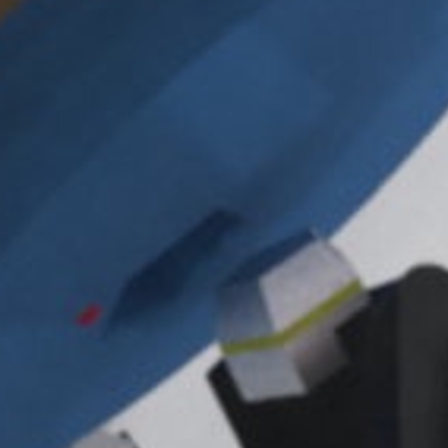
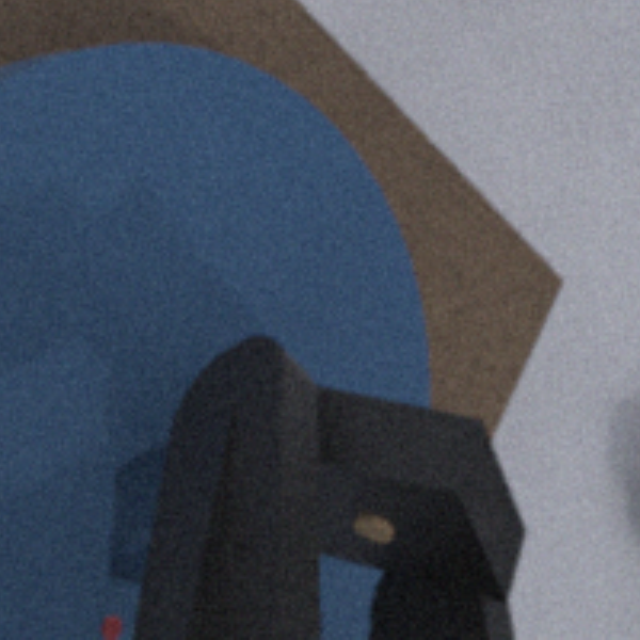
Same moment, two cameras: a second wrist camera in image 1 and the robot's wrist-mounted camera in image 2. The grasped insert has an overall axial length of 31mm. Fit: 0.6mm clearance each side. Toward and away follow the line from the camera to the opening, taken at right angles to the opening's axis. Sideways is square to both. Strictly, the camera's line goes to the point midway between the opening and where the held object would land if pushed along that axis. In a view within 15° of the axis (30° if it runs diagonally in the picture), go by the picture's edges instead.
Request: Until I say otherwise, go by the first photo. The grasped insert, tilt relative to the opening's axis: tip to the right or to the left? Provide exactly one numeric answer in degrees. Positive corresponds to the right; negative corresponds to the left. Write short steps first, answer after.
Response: Tip at [270, 257]
10 mm back along its center line: [322, 360]
If it were straight, that would be at [344, 348]
The difference has a component of 24.2 px to the left
At about 11.91 px/mm, that's 24.2 / 11.91 = 2.0 mm
Its rear end leans asin(2.0 / 10) = 12° that way, so its tip points to the right
Answer: 12

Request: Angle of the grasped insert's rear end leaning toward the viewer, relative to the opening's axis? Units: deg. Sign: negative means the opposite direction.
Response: -25

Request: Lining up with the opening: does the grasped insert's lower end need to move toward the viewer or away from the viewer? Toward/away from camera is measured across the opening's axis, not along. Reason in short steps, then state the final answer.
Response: The first photo: tip at [270, 257], opening at [174, 270]
The second photo: tip at [200, 443], opening at [174, 516]
Let g be the gap along the axis, d the offset away from the first photo's camera, and s the offset to the right in the first photo
s ≈ 7.1 mm
In the first photo it looks 4.8 mm out along the axis: 0.97 g + 0.25 d - 0.01 s = 4.8
In the second photo it looks 0.3 mm out along the axis: 0.55 g + 0.69 d - 0.46 s = 0.3
Solving: g = 4.6 mm, d = 1.5 mm
Answer: Toward
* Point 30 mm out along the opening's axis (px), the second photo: [359, 580]
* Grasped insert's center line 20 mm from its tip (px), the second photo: [382, 486]
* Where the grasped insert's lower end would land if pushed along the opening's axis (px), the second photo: [176, 437]
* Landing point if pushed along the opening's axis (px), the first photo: [238, 218]

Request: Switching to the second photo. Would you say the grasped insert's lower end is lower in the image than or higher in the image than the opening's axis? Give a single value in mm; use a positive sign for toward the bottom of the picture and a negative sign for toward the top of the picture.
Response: -6.8

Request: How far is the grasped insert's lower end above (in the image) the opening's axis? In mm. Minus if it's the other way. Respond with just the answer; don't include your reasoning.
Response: 6.8
